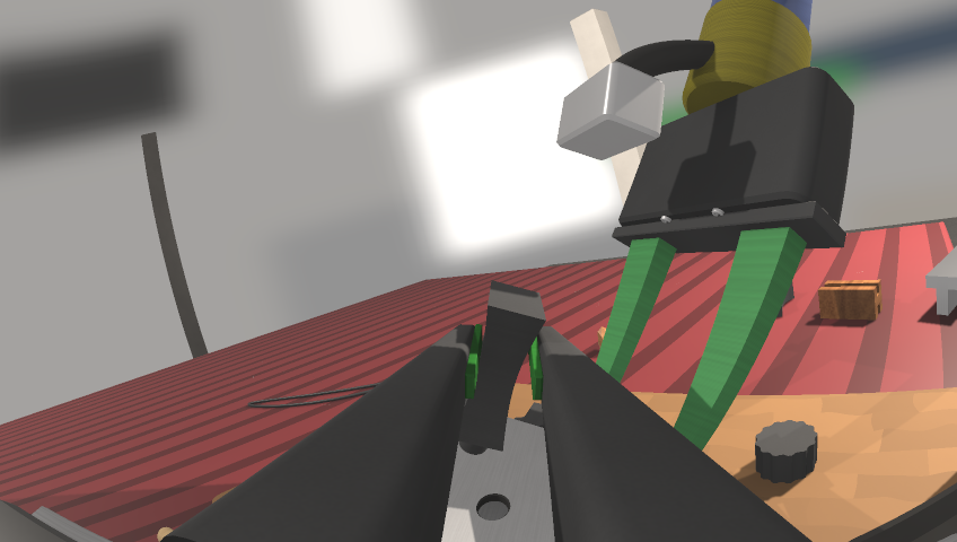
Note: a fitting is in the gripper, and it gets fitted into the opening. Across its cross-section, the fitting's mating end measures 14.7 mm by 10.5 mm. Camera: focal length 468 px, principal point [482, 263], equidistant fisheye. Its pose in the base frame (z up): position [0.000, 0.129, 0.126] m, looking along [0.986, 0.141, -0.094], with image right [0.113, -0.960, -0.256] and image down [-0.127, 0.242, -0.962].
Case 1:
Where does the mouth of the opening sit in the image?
[493, 506]
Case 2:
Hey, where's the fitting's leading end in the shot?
[472, 442]
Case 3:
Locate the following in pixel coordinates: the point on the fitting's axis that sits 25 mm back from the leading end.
[492, 379]
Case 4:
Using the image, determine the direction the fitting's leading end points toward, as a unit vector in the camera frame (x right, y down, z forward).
[-0.25, 0.95, 0.20]
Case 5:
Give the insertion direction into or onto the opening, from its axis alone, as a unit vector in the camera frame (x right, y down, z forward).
[-0.01, 0.99, 0.16]
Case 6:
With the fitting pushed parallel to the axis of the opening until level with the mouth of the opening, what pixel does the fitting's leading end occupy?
[472, 500]
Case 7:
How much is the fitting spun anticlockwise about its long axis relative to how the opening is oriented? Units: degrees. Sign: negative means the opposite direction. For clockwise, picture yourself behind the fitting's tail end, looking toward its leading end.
9
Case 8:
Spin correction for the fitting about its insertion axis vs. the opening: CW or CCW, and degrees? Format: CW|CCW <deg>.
CW 9
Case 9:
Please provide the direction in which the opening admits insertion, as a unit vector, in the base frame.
[0.03, 0.28, -0.96]
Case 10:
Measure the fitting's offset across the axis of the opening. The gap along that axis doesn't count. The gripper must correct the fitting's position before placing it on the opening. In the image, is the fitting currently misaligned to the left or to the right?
To the left
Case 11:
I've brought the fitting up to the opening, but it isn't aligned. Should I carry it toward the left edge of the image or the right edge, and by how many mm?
The right edge, 7 mm
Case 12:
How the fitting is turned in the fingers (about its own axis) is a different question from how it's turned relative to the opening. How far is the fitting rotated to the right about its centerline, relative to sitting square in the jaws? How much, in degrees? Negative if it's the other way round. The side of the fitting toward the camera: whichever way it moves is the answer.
0
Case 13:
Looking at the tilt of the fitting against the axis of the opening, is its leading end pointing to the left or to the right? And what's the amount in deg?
14 degrees left
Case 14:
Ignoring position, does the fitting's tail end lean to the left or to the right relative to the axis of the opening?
Right
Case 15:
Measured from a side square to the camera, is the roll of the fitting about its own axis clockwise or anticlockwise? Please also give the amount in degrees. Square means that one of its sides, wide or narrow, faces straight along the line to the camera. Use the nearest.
5 degrees anticlockwise
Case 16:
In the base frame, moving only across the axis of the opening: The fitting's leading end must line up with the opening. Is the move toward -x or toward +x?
-x
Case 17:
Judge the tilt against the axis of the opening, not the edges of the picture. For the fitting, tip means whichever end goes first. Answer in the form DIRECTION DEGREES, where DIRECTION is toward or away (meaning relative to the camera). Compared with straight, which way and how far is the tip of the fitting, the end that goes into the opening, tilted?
away 3
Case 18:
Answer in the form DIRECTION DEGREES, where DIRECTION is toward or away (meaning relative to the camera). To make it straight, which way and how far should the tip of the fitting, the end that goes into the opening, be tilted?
toward 3
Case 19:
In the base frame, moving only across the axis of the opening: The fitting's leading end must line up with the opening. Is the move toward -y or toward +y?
-y
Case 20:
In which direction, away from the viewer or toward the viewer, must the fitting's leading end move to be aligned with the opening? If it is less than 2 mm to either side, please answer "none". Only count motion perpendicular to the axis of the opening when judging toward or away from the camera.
Toward
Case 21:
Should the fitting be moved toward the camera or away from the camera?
toward the camera
